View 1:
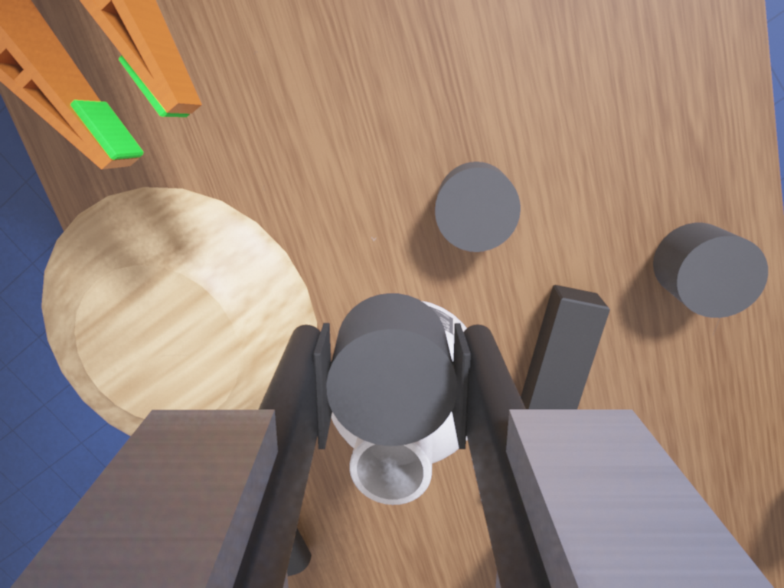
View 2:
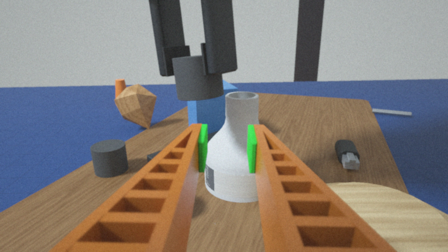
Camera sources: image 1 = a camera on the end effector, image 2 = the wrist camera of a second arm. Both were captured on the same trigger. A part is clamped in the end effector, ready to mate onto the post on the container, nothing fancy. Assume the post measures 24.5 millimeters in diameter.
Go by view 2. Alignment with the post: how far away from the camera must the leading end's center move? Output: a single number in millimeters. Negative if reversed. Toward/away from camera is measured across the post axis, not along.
34.9
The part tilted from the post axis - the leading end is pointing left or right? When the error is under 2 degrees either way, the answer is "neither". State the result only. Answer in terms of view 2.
right
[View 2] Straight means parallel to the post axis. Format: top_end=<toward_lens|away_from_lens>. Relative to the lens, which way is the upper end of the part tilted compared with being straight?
top_end=away_from_lens
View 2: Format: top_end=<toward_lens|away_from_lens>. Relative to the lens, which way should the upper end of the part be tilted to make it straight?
top_end=toward_lens
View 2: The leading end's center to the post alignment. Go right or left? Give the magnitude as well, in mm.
27.4 mm right
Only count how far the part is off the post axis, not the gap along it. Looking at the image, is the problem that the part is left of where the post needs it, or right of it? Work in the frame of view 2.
It's left of it.
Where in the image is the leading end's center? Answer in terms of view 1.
(392, 344)
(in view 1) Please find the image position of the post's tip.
(390, 471)
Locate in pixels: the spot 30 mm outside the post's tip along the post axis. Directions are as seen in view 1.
(376, 546)
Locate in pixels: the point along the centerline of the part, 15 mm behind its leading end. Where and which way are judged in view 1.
(392, 371)
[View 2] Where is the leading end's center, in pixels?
(201, 96)
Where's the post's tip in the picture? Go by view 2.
(242, 95)
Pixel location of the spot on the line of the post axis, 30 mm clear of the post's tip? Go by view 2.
(242, 53)
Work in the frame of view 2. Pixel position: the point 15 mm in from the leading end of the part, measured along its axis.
(198, 71)
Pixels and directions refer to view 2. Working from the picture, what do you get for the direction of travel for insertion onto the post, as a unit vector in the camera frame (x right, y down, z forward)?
[0.01, 0.94, 0.33]
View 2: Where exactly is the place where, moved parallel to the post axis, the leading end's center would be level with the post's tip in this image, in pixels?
(201, 108)
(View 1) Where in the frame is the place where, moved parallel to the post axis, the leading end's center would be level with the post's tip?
(395, 333)
